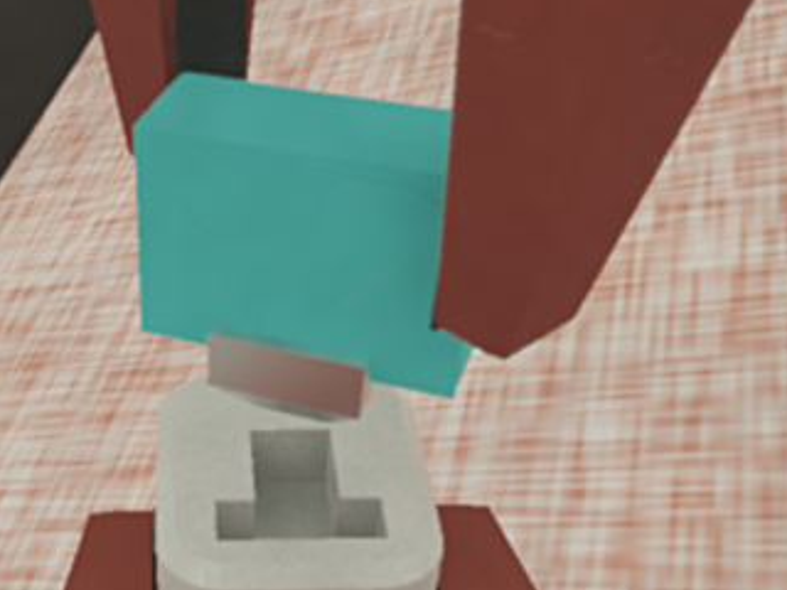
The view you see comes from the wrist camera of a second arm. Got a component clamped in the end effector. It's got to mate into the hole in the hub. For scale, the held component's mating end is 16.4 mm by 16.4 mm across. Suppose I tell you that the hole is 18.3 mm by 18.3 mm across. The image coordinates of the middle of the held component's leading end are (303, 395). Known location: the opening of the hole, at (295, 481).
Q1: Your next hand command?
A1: Roll the component 23° counterclockwise, as seen from its tail end. Move the component 4 mm toward the camera. Then push it straight in.
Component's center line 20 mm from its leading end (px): (315, 235)
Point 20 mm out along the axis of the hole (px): (304, 337)
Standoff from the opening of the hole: 9 mm
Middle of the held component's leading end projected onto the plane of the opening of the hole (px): (299, 455)
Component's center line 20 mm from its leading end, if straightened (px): (314, 237)
